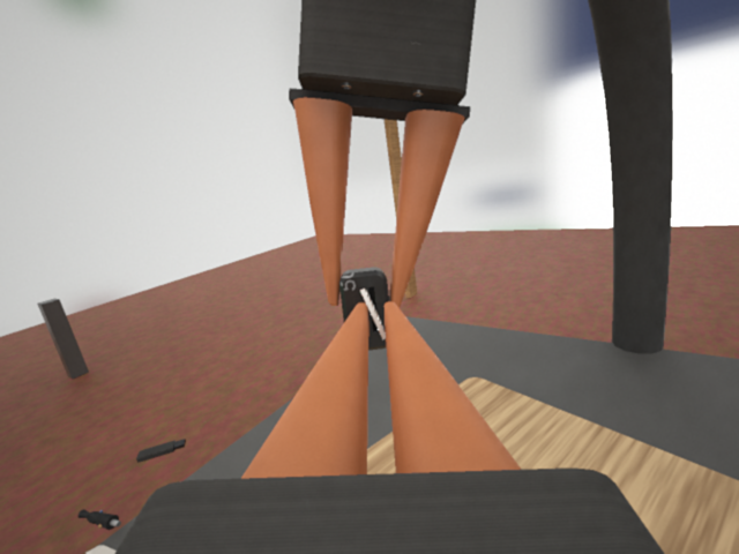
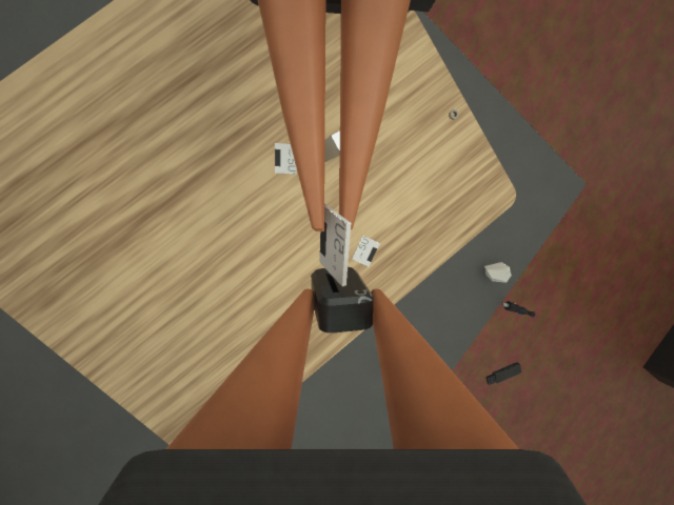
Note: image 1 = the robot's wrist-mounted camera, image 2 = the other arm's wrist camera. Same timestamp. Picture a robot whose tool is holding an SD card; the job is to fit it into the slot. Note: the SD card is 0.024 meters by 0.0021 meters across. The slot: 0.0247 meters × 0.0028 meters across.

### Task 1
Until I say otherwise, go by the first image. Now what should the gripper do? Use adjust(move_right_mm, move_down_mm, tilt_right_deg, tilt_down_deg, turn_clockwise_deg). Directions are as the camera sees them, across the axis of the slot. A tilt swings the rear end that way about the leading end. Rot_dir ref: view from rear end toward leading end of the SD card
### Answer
adjust(0.0, 0.4, 3, 12, 19)

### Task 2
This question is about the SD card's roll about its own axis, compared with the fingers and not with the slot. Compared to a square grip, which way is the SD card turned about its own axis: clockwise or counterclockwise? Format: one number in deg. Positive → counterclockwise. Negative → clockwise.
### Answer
+23.3
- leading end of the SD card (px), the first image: (374, 311)
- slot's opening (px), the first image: (373, 309)
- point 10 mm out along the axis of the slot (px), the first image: (374, 314)
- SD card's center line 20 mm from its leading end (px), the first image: (373, 313)
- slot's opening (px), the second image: (332, 282)
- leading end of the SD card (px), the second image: (332, 273)
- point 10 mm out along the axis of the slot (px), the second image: (331, 263)
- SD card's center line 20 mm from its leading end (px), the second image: (334, 237)
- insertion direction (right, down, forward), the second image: [0.00, 0.95, 0.30]
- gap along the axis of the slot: 4.7 mm
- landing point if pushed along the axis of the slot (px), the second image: (332, 282)
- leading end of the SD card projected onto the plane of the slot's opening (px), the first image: (373, 309)

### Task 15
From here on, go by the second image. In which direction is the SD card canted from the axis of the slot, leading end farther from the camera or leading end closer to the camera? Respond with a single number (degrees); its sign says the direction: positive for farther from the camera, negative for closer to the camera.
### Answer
+11.5
